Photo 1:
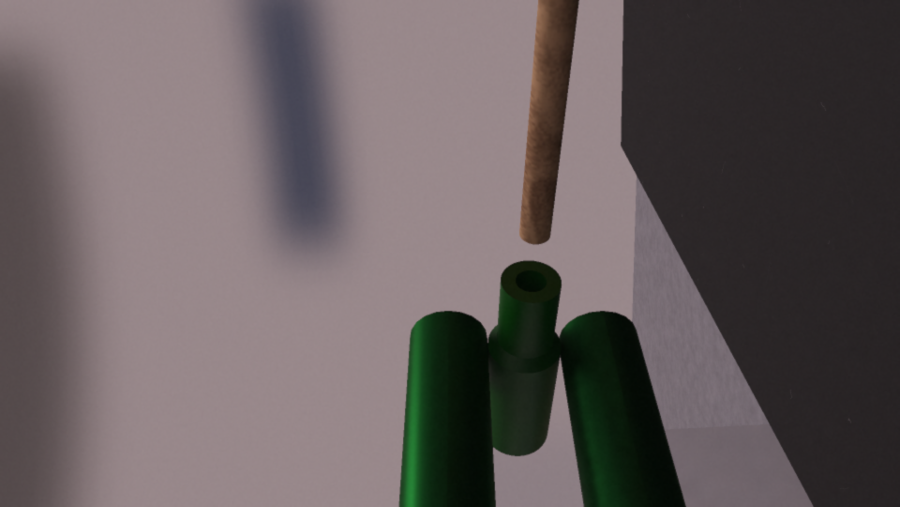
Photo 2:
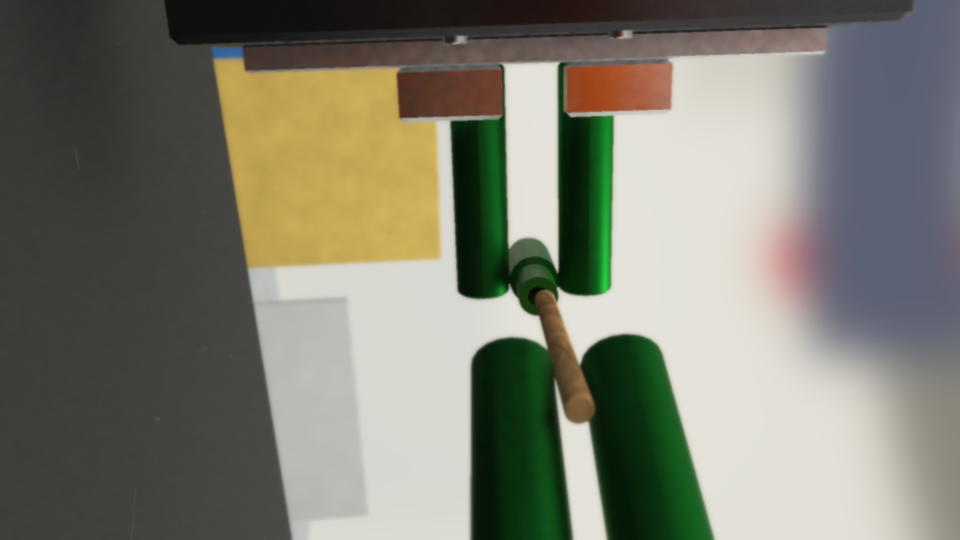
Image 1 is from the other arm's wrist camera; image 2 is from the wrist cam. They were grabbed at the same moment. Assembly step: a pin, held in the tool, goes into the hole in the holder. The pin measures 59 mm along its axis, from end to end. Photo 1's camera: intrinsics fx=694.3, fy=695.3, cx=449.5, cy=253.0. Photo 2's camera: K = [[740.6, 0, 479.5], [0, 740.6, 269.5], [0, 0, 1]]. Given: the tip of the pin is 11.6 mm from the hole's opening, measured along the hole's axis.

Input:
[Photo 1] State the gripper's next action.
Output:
Shift the pin 2.7 mm away from the camera. Then push it straight in.
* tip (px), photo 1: (534, 235)
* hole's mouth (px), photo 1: (531, 281)
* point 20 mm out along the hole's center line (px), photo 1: (542, 177)
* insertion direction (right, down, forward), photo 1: [0.00, 0.74, 0.67]
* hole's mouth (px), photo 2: (538, 296)
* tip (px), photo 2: (544, 299)
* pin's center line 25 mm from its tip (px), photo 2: (556, 335)
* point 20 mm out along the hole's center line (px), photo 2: (545, 322)
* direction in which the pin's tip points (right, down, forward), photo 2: [0.00, -0.23, 0.97]
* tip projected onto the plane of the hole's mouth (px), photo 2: (540, 285)
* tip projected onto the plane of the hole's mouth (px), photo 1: (528, 293)
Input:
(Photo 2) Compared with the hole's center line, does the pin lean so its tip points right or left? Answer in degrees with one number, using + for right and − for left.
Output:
-0.3
